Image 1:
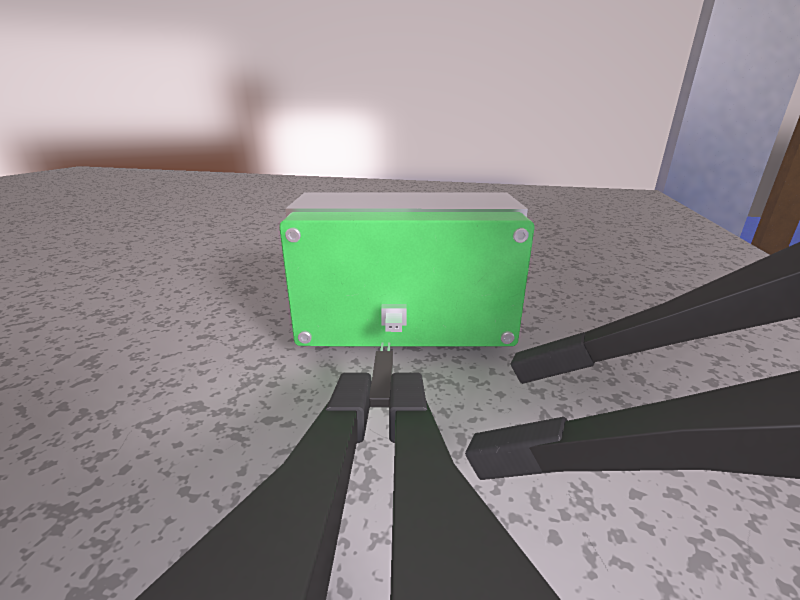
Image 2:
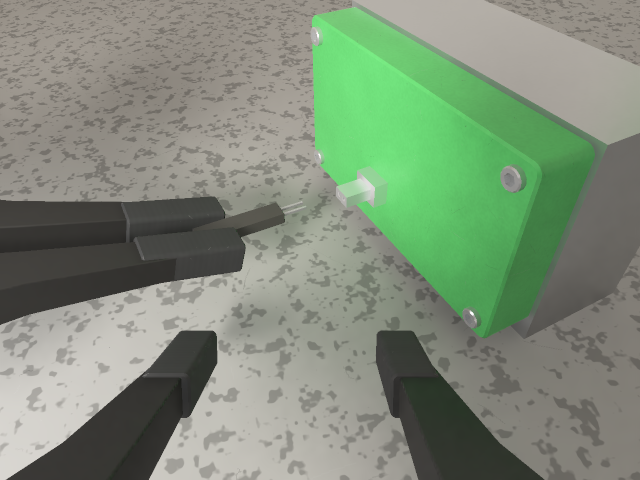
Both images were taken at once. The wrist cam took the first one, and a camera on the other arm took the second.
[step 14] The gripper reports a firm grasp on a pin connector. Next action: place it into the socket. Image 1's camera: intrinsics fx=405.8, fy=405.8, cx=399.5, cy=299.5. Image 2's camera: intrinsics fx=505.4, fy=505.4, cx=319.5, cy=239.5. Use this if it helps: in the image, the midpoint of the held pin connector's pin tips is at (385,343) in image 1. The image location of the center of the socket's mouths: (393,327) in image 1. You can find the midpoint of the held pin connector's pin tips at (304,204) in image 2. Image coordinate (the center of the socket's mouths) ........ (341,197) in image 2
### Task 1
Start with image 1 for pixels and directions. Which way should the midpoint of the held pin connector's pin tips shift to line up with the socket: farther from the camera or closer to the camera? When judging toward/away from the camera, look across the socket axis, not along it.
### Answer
Closer

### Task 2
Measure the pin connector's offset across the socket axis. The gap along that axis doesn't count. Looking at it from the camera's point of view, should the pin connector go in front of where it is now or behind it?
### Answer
front

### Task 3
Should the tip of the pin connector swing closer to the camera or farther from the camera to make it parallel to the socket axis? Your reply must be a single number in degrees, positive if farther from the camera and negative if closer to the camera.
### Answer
0

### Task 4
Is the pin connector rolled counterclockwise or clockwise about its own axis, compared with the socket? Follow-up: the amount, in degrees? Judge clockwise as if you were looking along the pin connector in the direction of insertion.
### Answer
Unclear from this view: probably between 19° clockwise and 10° counterclockwise. I'd look again from closer, or from another side.
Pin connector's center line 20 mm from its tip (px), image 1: (382,375)
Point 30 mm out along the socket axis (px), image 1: (391,371)
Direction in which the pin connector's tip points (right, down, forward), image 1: [0.02, -0.42, 0.91]
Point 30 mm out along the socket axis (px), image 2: (251,227)
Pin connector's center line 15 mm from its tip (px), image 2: (258,219)
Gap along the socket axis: 12 mm
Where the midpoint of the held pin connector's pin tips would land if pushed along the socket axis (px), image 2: (337,193)
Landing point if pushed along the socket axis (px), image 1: (386,328)

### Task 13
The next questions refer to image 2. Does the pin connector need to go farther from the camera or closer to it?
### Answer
Closer to the camera, by 2 mm.
